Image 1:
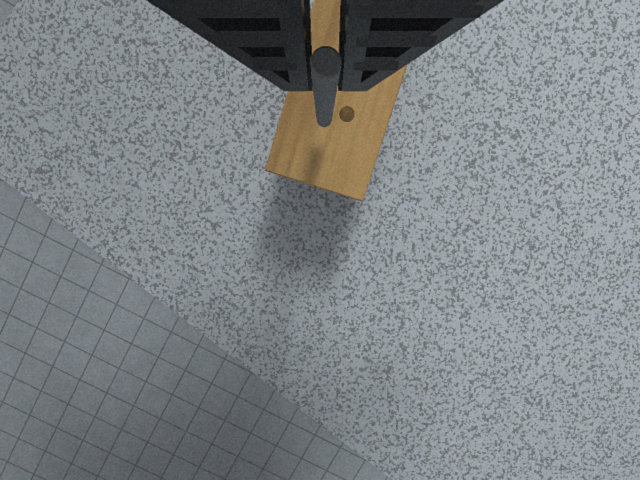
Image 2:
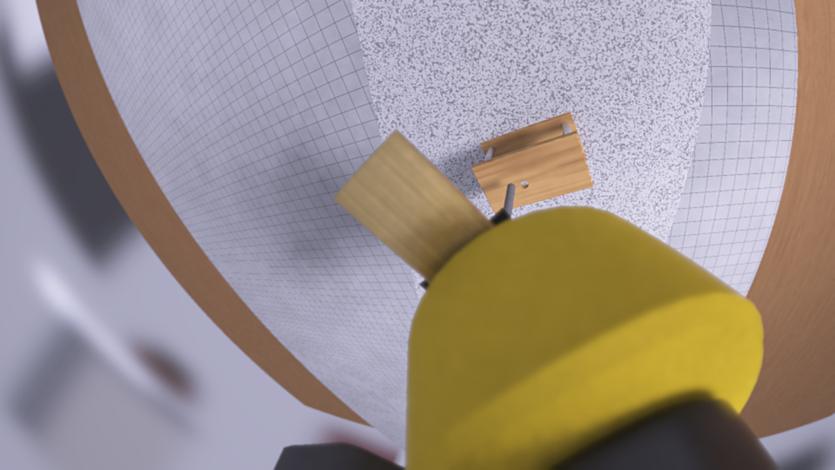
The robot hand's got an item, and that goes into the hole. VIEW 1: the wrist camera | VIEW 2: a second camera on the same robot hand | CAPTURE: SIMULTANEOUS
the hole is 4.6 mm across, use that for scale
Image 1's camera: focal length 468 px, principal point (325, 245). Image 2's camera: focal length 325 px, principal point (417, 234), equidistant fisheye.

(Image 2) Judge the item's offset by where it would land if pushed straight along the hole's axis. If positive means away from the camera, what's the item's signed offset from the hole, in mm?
-2.9 mm
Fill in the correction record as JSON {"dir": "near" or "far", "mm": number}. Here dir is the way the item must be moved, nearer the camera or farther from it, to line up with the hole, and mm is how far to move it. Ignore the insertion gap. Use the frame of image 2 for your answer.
{"dir": "far", "mm": 2.9}
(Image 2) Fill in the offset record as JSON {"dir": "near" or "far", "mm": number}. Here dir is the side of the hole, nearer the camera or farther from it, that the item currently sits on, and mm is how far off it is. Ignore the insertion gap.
{"dir": "near", "mm": 2.9}
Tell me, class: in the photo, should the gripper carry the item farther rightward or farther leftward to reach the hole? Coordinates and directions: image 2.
It should carry it farther rightward.
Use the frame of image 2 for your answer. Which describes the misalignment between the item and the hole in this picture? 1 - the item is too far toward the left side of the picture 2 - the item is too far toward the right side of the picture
1
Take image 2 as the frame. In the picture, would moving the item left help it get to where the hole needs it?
No
